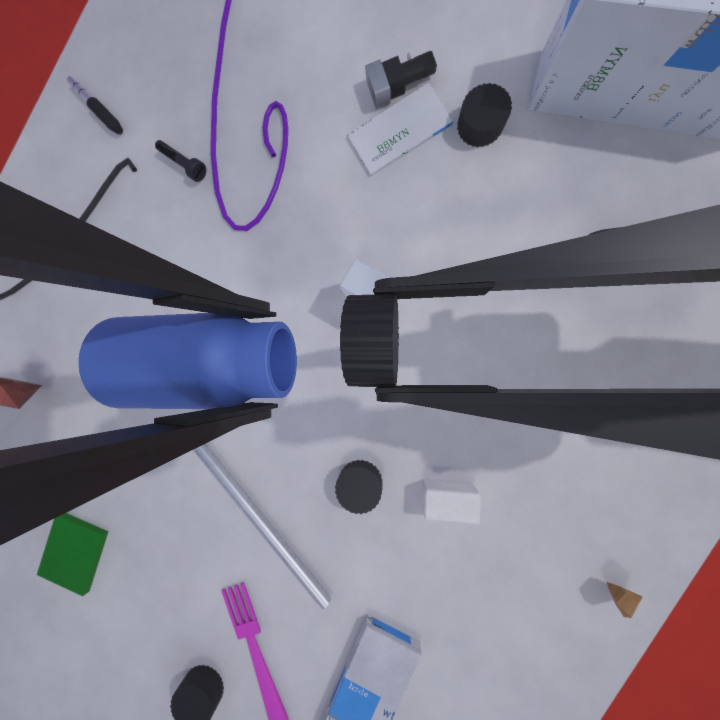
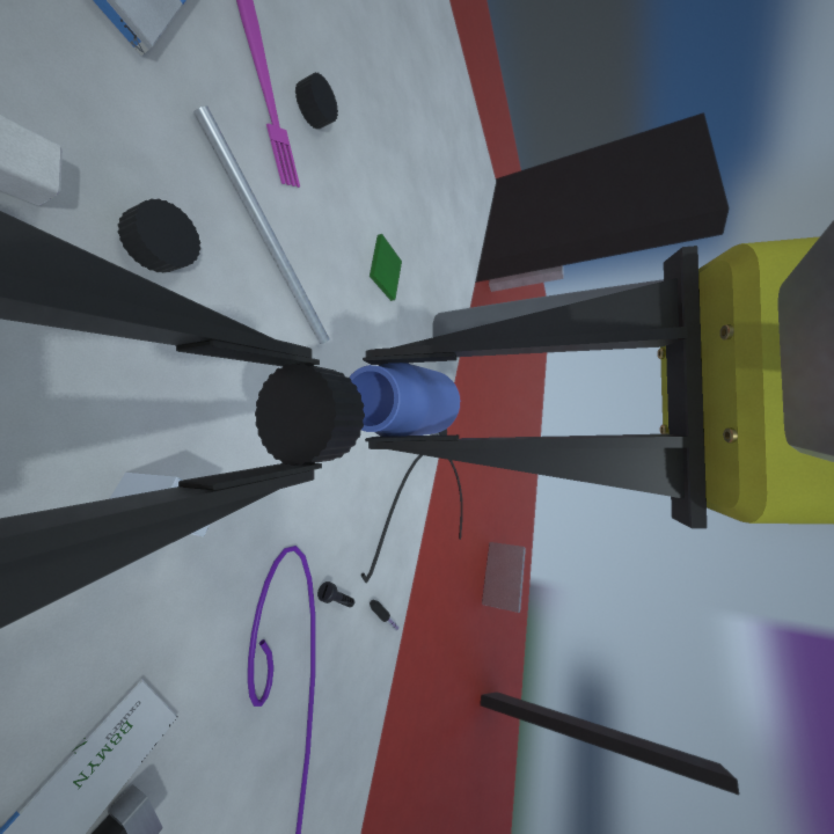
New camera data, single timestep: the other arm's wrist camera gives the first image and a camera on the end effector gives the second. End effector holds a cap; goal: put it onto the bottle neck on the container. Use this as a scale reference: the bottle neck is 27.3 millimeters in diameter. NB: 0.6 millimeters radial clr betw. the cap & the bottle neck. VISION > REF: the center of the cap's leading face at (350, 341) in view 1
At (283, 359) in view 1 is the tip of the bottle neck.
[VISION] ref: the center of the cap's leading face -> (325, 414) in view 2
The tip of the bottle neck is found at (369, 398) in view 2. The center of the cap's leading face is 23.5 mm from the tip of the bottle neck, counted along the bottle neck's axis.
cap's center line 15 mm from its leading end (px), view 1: (392, 341)
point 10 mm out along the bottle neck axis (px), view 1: (310, 359)
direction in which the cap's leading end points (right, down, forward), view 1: [-0.98, -0.01, 0.18]
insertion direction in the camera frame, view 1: [-0.98, 0.02, 0.18]
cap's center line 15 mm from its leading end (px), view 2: (296, 414)
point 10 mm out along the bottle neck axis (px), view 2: (356, 397)
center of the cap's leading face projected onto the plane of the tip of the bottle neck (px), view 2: (360, 414)
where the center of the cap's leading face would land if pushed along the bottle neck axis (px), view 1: (288, 342)
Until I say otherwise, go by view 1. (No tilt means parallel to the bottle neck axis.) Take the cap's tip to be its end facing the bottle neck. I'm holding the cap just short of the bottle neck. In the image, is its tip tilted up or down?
Up
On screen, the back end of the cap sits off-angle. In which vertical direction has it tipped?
Down
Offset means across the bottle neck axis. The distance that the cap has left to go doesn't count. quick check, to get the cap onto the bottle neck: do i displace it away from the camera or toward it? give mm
toward the camera, 5 mm
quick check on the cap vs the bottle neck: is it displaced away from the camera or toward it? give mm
away from the camera, 5 mm
